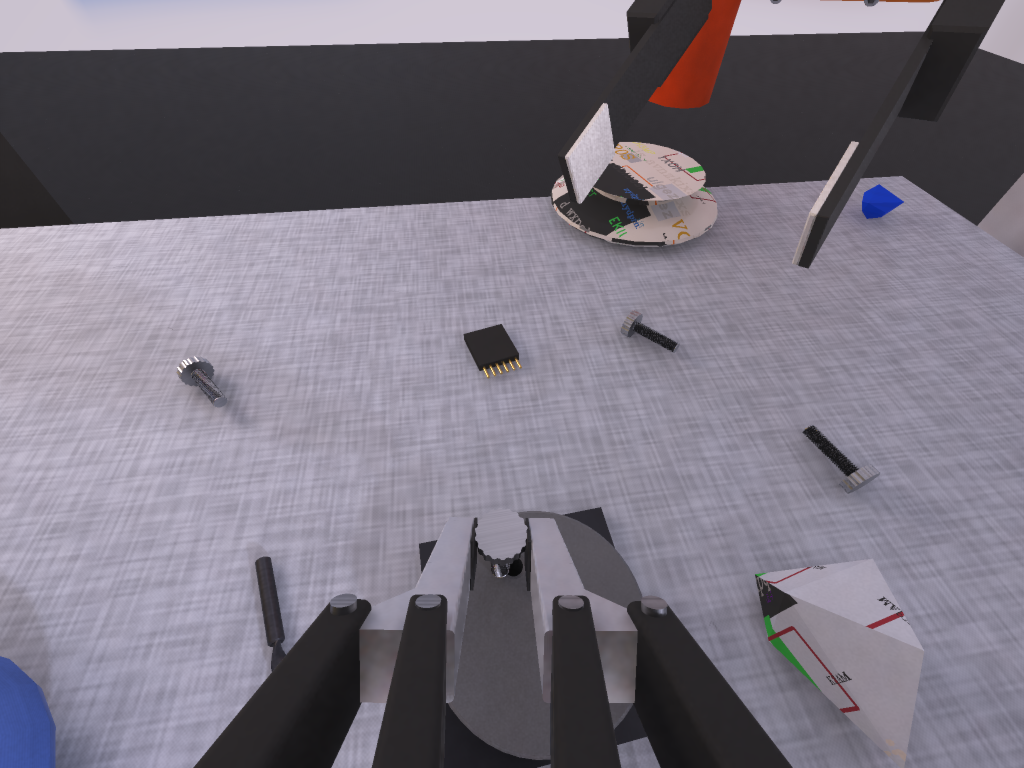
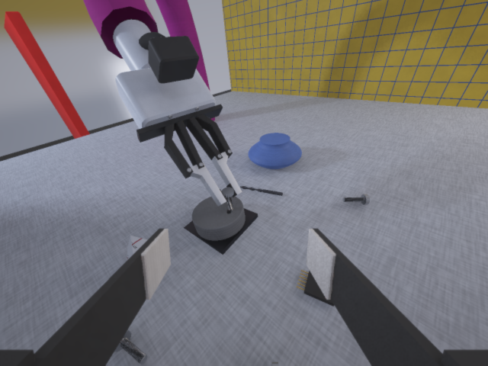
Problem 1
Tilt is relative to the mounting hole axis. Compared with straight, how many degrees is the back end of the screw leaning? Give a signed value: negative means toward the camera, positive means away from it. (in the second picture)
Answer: -4°

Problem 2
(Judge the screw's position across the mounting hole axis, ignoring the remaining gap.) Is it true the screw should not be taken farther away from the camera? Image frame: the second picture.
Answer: Yes

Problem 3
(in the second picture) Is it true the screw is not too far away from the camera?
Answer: No

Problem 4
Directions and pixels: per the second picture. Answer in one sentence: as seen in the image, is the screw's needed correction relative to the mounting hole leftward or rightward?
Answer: Its needed correction is leftward.

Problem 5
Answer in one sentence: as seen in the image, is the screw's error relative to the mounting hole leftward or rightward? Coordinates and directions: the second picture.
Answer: Its error is rightward.
